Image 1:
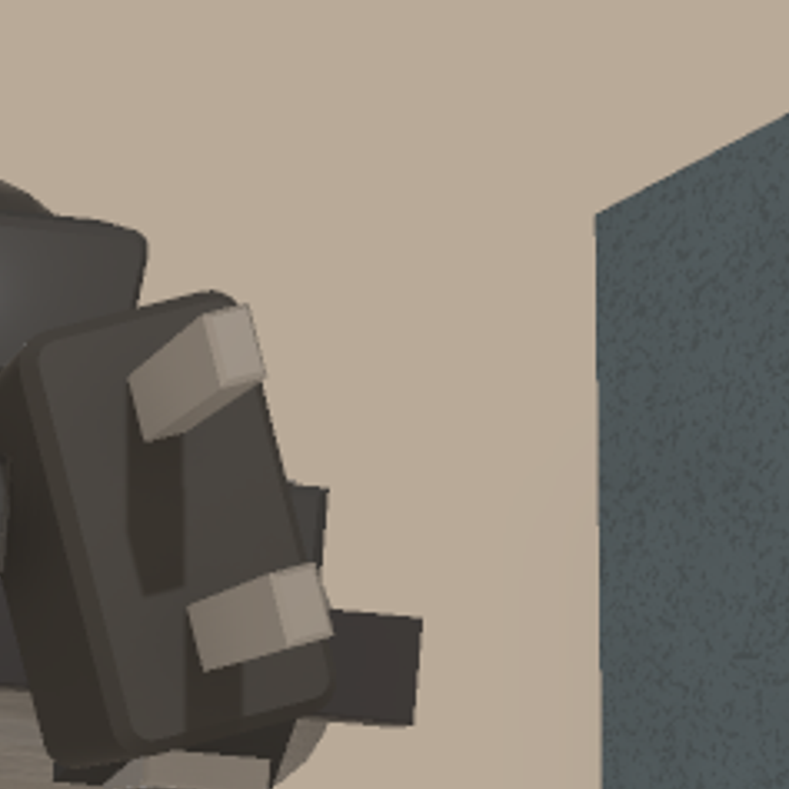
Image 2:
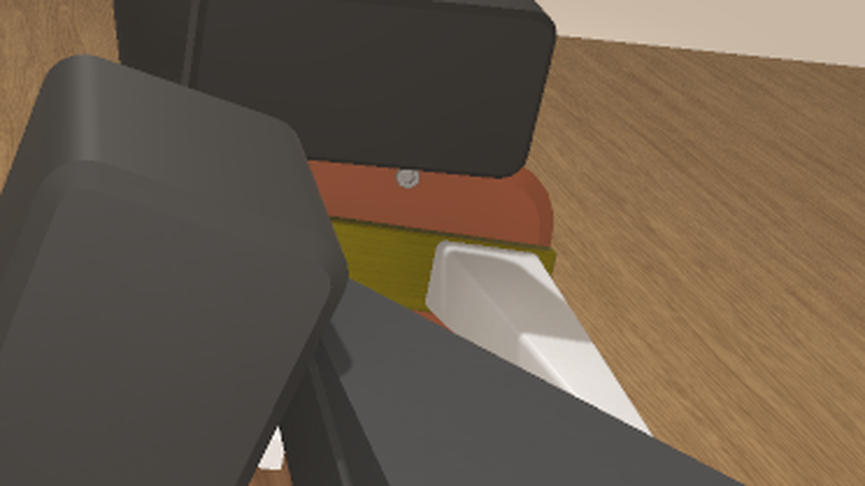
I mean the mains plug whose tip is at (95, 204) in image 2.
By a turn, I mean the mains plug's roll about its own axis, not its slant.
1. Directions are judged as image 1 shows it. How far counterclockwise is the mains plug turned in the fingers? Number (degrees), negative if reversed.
19.9
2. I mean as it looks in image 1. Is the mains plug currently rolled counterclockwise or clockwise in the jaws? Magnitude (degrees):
Counterclockwise, 19.9°
